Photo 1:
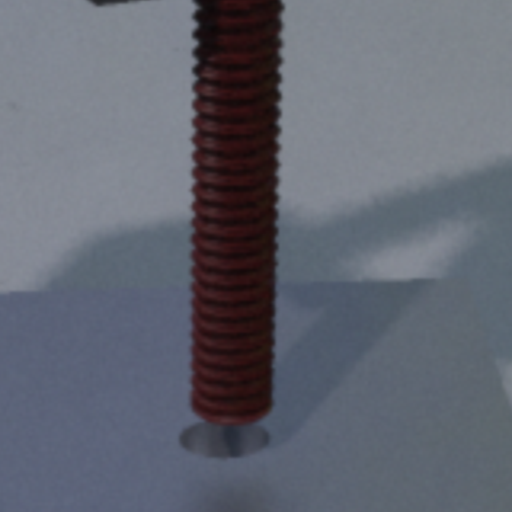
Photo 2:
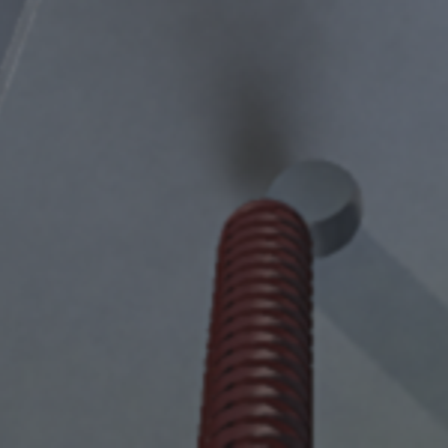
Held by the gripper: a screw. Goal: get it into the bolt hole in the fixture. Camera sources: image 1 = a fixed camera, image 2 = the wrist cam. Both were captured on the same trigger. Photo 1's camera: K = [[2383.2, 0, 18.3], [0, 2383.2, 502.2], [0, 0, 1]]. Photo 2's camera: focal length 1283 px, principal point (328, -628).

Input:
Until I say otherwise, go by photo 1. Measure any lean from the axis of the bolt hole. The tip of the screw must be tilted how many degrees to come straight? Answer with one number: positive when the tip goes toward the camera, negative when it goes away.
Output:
+3°
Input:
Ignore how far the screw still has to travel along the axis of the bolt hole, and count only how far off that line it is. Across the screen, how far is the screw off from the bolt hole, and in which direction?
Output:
1 mm to the right
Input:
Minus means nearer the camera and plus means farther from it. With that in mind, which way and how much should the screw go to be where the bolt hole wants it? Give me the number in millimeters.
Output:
+4 mm
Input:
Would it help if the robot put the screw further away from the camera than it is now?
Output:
Yes
